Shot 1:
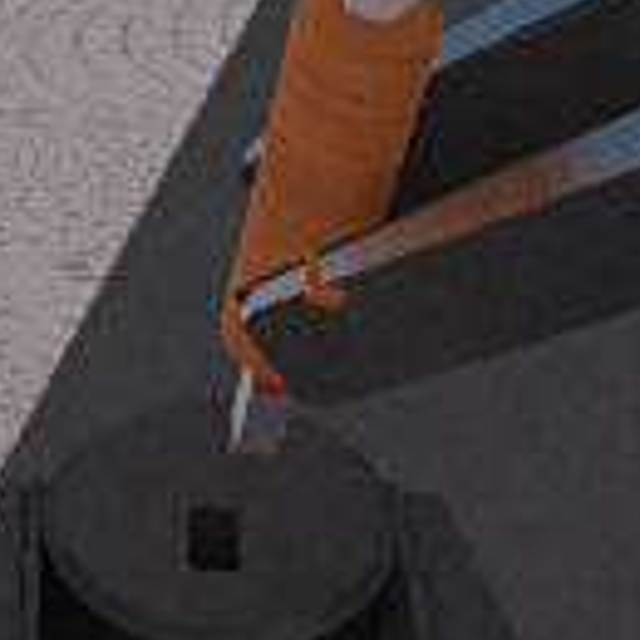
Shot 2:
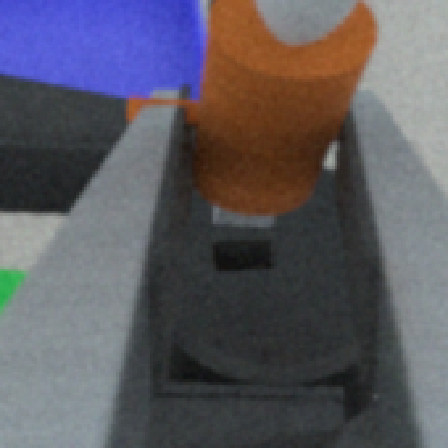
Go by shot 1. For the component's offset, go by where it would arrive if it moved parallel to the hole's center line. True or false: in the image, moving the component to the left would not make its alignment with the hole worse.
True
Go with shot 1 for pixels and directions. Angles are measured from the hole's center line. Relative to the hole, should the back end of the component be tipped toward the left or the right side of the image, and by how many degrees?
Toward the left side, 7.8 degrees
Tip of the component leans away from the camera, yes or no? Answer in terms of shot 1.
No
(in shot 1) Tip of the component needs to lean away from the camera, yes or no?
Yes
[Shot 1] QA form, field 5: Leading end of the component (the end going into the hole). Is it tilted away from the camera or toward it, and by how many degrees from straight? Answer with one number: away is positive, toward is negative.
-7.6°
